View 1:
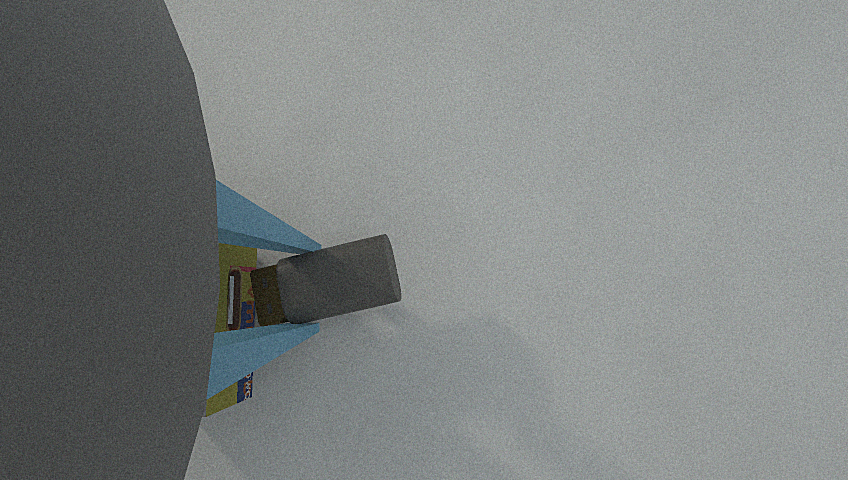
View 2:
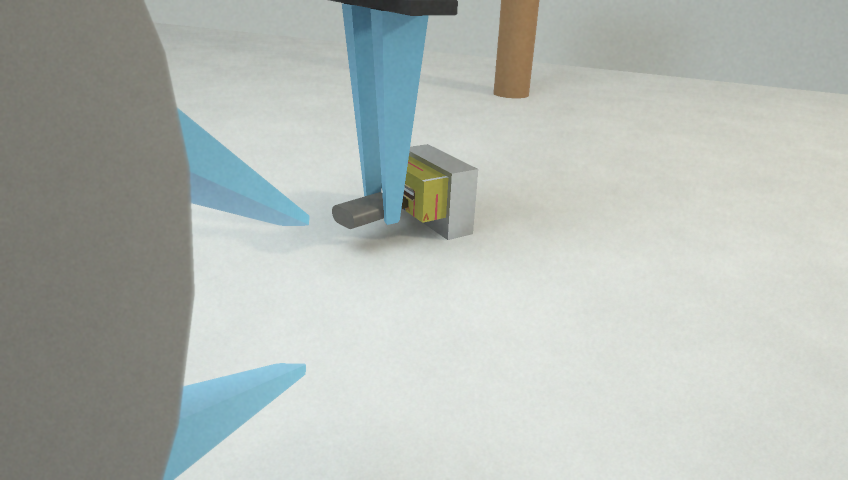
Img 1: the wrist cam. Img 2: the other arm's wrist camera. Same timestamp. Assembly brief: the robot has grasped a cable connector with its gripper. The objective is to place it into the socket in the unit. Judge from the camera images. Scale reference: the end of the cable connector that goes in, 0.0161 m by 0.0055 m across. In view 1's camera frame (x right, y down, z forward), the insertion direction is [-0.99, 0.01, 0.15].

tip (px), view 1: (258, 298)
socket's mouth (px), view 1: (234, 299)
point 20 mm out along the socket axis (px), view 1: (304, 300)
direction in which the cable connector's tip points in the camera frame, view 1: [-0.96, 0.23, 0.13]
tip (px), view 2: (399, 199)
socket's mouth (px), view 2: (406, 191)
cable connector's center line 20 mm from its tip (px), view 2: (371, 208)
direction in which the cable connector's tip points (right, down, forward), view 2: [0.71, -0.28, 0.65]
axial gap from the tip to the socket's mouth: 4.9 mm
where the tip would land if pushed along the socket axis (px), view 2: (406, 198)
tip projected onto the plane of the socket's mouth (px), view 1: (241, 298)
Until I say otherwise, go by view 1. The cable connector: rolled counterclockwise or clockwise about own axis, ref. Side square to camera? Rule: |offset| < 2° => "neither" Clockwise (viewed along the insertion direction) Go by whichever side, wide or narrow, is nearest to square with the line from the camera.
clockwise
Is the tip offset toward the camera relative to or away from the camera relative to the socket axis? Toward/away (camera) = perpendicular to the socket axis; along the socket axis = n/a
away
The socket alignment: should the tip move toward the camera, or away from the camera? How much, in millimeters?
4.1 mm toward
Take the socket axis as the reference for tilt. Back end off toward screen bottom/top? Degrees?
Toward screen top, 13°
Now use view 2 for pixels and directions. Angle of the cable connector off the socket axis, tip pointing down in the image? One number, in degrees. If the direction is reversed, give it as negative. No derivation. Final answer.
-5
